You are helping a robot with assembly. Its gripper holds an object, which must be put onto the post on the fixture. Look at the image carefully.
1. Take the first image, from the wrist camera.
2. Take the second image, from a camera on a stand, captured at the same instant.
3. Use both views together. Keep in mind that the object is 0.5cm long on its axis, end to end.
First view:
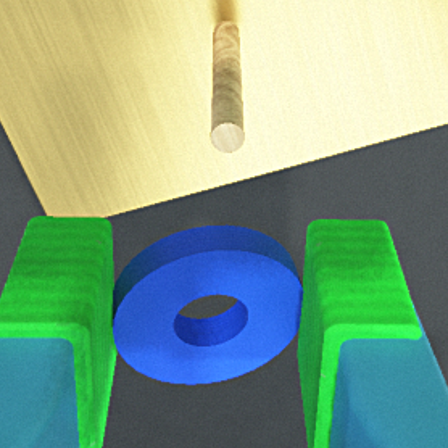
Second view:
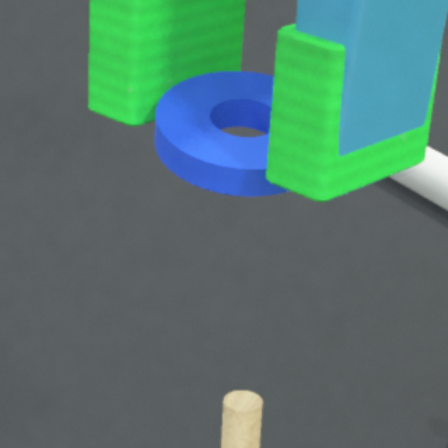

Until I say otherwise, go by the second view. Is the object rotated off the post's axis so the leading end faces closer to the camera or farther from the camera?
farther
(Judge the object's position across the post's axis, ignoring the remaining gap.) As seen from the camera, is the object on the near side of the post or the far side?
far
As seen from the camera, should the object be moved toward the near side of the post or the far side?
near
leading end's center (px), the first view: [205, 293]
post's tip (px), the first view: [227, 138]
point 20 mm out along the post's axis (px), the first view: [228, 200]
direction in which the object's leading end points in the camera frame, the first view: [-0.20, -0.55, 0.81]
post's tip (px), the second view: [243, 400]
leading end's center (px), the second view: [241, 145]
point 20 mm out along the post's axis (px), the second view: [250, 290]
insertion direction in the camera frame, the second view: [-0.04, 0.88, 0.48]
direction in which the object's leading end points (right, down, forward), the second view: [-0.06, 0.75, 0.66]
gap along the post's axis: 42 mm
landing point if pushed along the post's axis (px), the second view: [227, 393]
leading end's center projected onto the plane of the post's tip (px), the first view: [209, 138]
